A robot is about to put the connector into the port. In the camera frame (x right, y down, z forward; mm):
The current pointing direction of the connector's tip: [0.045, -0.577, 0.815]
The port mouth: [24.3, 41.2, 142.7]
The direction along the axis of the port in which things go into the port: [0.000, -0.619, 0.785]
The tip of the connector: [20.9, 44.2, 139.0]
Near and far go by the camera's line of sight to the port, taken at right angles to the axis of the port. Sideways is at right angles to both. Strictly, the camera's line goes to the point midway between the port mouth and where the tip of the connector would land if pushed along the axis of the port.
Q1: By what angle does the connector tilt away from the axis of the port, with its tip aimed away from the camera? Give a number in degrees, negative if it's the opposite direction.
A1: 3

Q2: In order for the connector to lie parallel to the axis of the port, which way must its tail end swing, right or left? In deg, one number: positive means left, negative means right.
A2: -2

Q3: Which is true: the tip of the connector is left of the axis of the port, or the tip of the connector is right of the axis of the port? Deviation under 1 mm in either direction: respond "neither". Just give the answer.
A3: Left
